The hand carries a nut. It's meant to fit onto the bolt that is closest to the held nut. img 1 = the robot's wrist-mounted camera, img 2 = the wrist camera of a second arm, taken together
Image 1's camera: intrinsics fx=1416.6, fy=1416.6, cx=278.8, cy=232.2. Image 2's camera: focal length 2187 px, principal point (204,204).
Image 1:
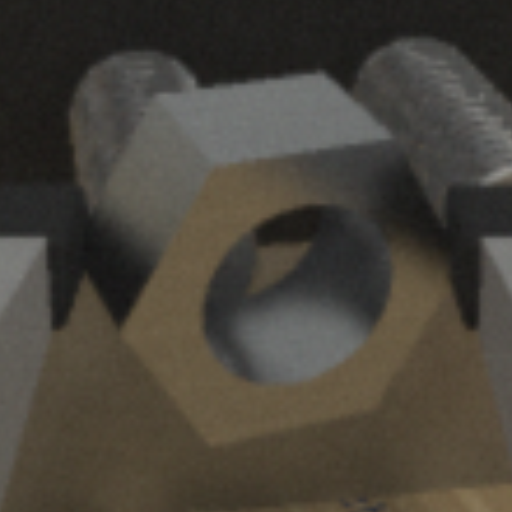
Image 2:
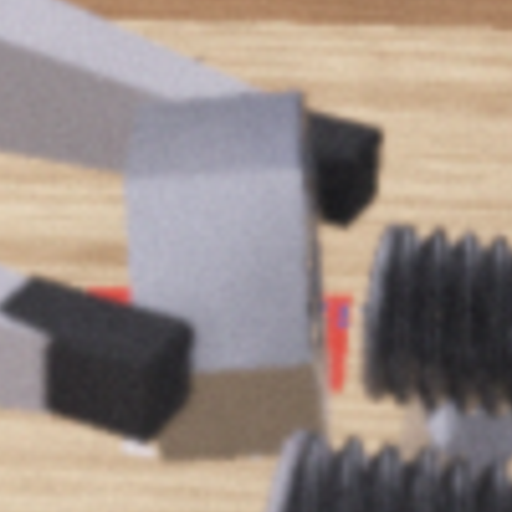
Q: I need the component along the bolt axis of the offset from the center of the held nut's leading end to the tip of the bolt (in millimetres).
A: 5.3 mm
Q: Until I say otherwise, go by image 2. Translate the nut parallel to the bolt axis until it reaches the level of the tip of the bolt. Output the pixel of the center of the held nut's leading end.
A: (367,276)
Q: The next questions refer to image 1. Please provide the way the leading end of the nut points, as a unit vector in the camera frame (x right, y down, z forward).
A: [-0.39, -0.46, 0.80]
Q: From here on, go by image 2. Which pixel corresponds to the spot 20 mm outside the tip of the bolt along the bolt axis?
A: (195,288)
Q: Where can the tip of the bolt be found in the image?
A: (378,311)
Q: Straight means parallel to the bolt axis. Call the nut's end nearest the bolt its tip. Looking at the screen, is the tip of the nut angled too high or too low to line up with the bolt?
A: Too high
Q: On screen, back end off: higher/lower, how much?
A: Lower, 11°
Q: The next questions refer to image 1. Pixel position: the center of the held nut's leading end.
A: (236,219)
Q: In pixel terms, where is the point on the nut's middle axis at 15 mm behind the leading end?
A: (291,287)
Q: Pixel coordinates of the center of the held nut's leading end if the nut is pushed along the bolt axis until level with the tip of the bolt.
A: (230,200)
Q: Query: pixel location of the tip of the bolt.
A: (176,264)
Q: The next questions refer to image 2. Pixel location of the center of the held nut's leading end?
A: (316,270)
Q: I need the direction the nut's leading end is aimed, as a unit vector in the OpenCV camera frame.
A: [0.99, -0.07, -0.09]
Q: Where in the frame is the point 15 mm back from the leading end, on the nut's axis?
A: (169,280)
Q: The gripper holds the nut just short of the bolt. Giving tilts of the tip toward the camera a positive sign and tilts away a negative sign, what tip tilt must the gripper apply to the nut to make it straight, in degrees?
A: +9°
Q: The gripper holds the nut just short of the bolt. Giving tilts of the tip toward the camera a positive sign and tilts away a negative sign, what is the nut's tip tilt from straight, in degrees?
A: -9°
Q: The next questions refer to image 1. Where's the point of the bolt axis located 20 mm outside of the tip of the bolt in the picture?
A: (197,349)
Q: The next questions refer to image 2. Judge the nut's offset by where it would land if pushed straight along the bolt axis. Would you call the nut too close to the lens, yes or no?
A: Yes
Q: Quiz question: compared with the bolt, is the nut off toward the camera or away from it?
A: Toward it
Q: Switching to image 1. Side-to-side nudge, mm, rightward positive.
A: -7.9 mm
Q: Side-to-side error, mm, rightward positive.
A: 7.9 mm
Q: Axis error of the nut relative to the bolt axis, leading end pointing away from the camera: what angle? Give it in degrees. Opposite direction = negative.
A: -9
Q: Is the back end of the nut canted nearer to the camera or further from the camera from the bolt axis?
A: further
